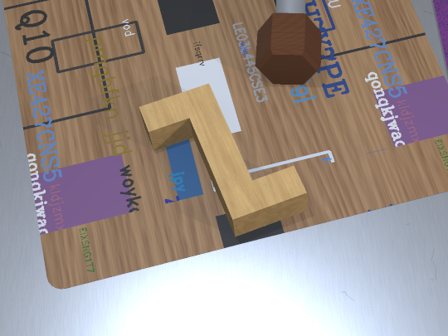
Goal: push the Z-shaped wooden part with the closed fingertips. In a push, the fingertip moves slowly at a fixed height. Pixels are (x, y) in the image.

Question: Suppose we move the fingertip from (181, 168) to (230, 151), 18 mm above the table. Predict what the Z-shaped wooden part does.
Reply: It slides along with almost no turn.
